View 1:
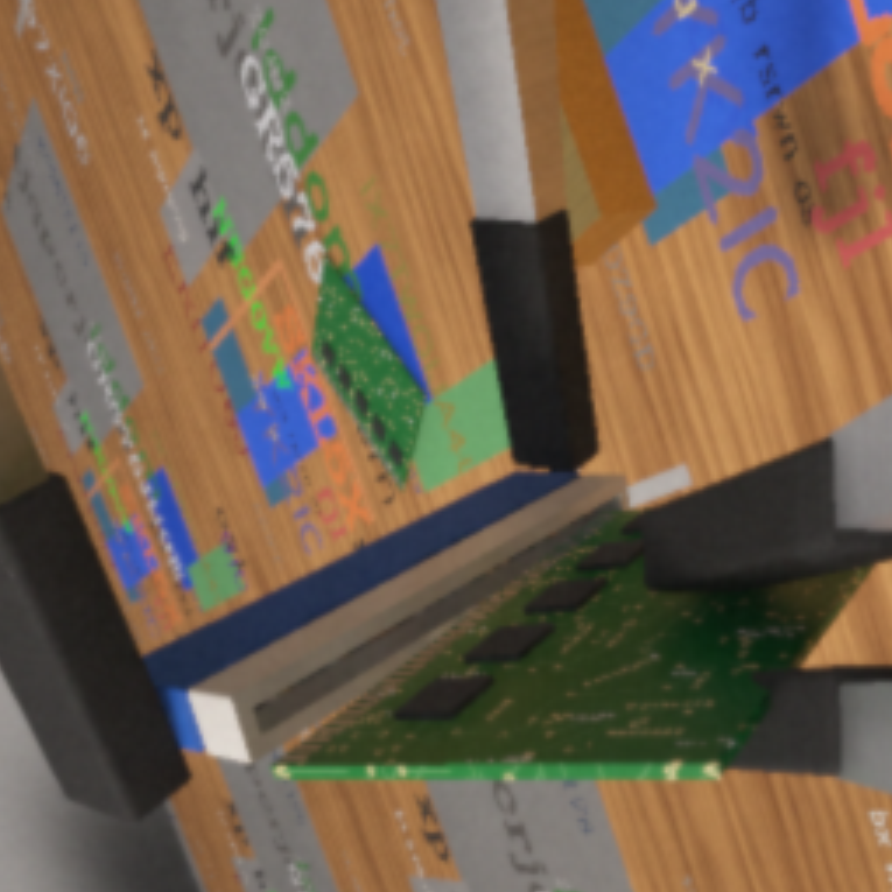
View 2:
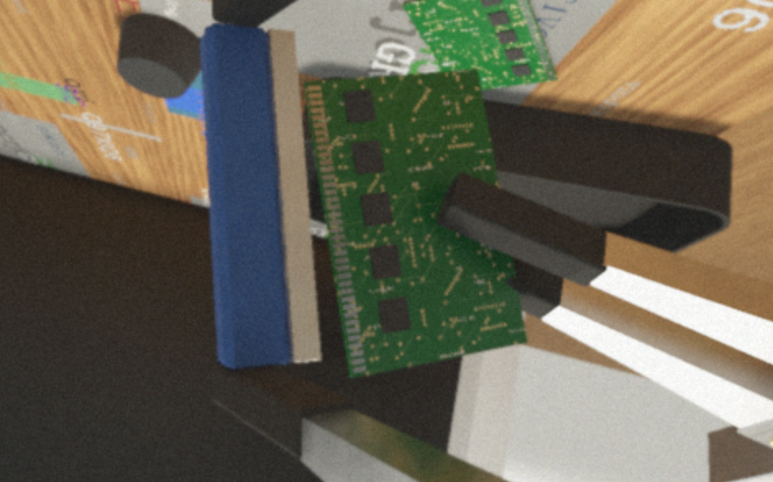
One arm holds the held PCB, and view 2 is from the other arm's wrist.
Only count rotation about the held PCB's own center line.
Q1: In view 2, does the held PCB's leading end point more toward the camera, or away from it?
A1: Toward

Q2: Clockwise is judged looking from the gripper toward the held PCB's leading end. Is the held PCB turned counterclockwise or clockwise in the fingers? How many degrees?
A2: Counterclockwise, 27 degrees

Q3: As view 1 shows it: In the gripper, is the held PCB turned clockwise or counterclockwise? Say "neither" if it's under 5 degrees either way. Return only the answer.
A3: Counterclockwise
